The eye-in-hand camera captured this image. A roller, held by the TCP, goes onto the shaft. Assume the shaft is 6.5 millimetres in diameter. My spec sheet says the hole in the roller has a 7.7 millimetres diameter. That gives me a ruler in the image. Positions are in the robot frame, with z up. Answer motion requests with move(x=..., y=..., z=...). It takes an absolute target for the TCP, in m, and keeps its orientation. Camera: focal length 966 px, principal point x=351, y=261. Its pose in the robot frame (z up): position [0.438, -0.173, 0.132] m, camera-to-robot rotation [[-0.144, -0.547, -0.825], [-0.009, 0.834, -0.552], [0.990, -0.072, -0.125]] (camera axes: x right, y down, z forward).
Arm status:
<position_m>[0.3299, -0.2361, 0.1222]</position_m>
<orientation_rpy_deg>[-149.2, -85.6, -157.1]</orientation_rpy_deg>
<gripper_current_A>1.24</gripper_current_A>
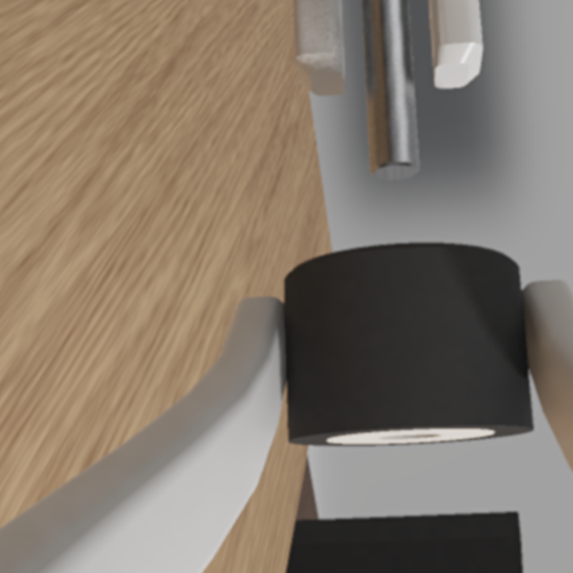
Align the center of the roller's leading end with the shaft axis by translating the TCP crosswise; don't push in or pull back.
move(x=0.3299, y=-0.2361, z=0.1222)
